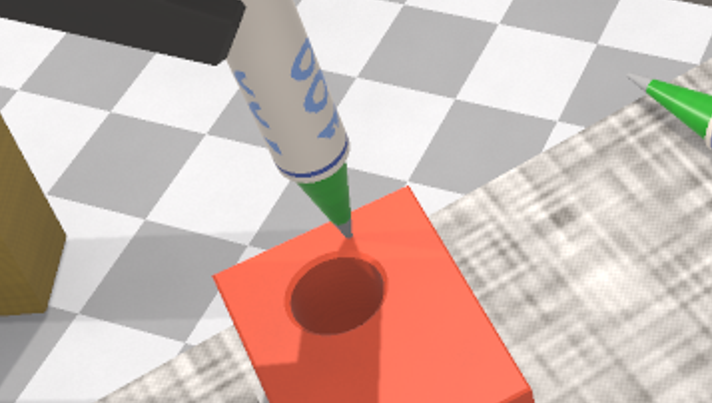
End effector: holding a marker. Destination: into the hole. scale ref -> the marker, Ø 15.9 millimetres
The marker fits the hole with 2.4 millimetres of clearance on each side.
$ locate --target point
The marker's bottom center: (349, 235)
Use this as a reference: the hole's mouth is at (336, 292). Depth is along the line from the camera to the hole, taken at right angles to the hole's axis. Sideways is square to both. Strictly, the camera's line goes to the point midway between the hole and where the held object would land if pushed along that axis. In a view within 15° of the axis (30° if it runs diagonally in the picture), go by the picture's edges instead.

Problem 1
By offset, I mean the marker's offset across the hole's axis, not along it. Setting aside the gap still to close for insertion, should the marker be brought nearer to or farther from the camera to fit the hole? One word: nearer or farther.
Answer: nearer
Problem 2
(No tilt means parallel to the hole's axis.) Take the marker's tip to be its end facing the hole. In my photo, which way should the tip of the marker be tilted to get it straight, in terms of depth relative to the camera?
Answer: Toward the camera
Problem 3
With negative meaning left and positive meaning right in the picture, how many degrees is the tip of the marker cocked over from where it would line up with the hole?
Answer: 3°
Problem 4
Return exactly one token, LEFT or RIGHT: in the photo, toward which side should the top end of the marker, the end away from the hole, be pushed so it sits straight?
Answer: RIGHT
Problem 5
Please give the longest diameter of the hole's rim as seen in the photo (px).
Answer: 97
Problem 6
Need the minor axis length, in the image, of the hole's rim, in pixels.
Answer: 73
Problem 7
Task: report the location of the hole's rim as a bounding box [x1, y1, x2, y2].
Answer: [289, 254, 383, 331]
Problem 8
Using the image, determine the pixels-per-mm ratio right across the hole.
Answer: 4.7
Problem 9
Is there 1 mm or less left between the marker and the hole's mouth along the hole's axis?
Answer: Yes
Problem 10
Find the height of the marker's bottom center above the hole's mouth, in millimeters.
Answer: 0.2
